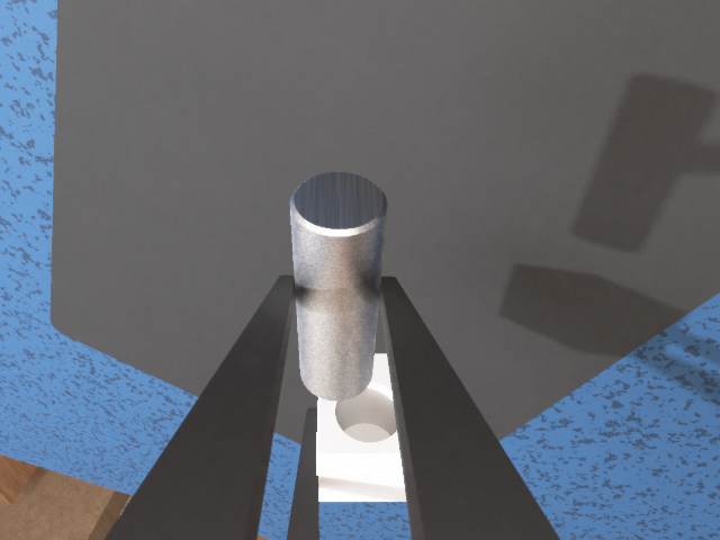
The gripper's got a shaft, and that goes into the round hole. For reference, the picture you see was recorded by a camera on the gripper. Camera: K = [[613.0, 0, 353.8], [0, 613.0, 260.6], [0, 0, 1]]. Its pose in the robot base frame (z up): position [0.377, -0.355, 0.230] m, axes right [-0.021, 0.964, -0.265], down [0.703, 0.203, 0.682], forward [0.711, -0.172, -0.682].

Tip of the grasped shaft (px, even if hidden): (336, 371)
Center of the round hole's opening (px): (369, 411)
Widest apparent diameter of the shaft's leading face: 66 px
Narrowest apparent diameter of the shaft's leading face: 55 px
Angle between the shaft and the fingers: 64.8 degrees
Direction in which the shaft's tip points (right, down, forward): [-0.03, 0.70, 0.72]
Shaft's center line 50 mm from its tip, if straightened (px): (338, 260)
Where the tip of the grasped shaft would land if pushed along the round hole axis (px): (336, 416)
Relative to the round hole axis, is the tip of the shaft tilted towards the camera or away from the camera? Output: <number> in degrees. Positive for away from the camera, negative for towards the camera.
0.0
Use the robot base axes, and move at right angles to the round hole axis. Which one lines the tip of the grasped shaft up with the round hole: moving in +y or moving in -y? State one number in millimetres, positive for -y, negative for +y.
-10.5
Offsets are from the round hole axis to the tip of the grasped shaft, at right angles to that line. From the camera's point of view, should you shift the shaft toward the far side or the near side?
The far side
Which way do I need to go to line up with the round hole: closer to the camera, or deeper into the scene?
Deeper into the scene.
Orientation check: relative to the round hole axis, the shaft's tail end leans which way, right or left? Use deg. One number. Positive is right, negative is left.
0.0
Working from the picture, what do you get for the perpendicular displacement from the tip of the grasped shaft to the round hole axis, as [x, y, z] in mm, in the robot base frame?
[0.1, 10.5, -5.3]
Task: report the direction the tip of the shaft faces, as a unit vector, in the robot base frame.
[1.00, -0.01, -0.01]
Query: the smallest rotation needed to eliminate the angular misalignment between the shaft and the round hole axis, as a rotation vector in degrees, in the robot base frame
[0, 0, 0]
